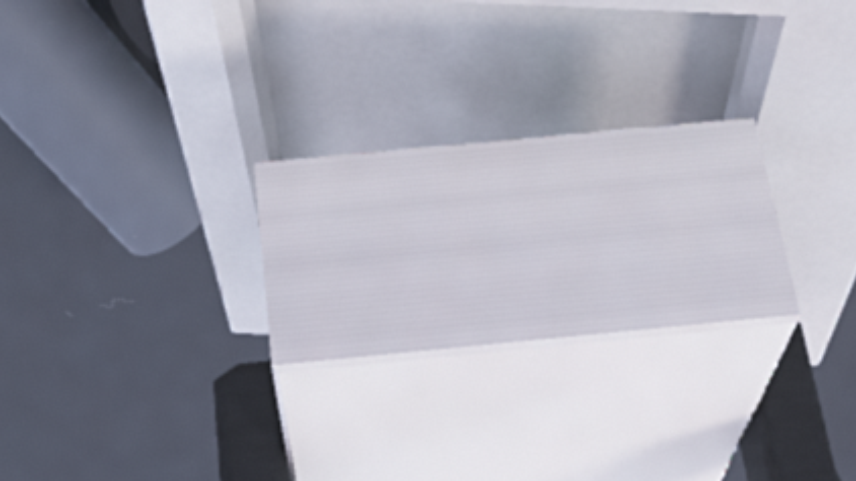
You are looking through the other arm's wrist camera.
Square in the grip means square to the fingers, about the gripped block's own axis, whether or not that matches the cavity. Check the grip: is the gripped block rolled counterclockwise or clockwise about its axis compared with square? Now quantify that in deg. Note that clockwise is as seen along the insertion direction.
0°
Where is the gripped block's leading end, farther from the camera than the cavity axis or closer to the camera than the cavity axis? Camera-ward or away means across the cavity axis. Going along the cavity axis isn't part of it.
Farther
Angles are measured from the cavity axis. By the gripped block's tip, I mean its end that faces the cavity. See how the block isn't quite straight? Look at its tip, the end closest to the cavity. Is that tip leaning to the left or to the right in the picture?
Left
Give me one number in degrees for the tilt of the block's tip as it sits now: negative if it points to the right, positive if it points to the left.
+11°
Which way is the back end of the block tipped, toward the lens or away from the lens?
Away from the lens
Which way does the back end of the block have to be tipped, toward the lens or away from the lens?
Toward the lens
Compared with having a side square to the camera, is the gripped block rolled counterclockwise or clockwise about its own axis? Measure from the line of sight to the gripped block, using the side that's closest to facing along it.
Clockwise
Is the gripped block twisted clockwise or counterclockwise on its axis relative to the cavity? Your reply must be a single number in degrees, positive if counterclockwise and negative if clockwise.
-2
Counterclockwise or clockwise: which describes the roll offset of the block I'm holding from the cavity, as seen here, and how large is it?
Clockwise, 2°.
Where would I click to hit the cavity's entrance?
x=490, y=182
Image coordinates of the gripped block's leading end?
x=492, y=271
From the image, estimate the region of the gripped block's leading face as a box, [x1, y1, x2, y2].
[259, 118, 746, 390]
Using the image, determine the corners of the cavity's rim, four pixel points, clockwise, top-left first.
x=233, y=7, x=759, y=30, x=688, y=317, x=289, y=296
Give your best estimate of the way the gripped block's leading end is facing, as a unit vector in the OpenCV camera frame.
[-0.11, -0.93, 0.36]
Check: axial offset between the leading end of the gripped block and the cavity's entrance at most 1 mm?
No
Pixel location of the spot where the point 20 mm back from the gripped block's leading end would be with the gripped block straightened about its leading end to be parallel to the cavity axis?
x=479, y=439
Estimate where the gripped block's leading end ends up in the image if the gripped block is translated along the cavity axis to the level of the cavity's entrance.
x=497, y=196
